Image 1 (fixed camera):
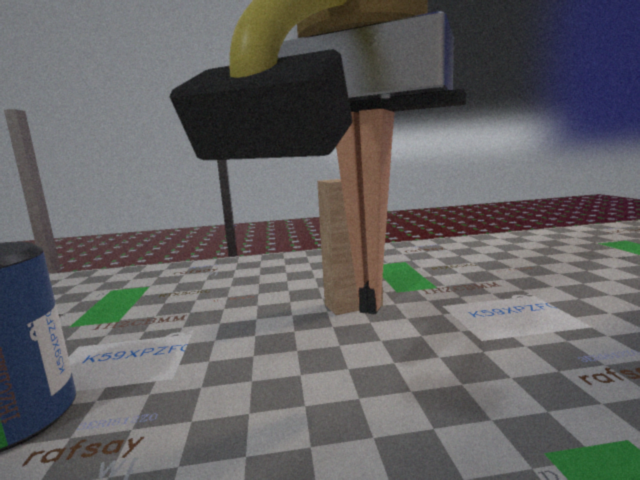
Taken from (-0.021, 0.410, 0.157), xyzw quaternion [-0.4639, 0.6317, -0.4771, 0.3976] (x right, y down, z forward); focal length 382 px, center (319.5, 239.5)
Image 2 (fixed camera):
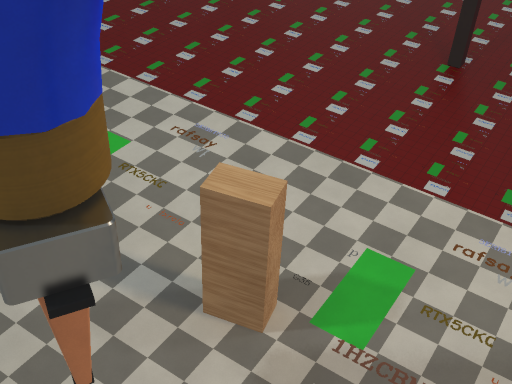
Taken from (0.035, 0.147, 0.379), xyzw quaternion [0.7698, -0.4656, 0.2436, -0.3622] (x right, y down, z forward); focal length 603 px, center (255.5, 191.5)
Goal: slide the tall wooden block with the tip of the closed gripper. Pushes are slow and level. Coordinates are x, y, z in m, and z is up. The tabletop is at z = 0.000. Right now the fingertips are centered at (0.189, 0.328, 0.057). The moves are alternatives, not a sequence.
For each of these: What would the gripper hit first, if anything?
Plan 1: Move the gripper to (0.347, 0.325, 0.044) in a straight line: The tall wooden block
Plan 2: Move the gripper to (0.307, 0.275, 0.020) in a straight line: The tall wooden block
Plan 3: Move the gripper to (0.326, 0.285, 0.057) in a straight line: The tall wooden block
